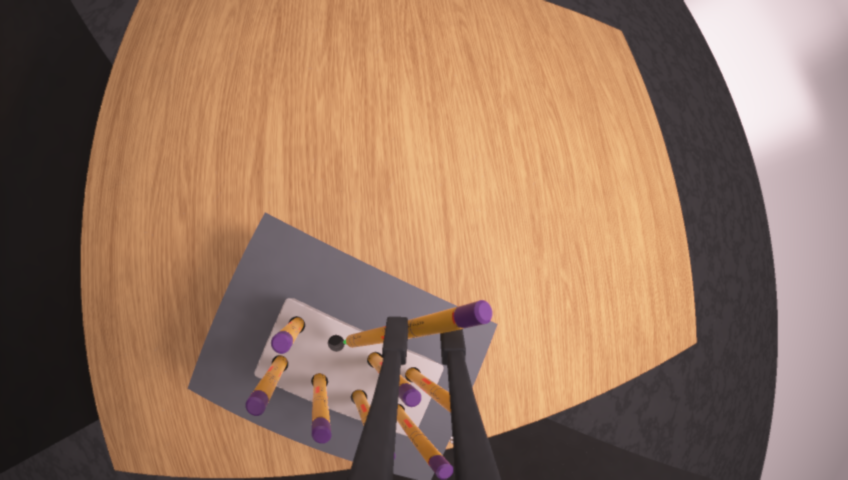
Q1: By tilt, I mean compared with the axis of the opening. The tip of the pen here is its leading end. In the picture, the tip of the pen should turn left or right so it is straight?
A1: right

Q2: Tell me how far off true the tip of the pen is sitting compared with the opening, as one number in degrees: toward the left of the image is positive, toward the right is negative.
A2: 17°

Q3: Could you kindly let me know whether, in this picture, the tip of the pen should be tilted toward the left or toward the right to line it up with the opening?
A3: The tip should be tilted toward the right.

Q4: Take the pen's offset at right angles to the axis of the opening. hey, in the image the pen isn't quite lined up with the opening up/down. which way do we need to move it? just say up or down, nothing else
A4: down

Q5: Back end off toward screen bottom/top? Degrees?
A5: Toward screen top, 11°

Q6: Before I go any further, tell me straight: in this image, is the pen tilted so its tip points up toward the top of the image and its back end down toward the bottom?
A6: No

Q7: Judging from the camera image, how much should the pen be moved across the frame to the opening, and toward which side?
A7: 3.8 mm toward the left

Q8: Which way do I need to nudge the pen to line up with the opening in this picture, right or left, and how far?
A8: Left, 3.8 mm
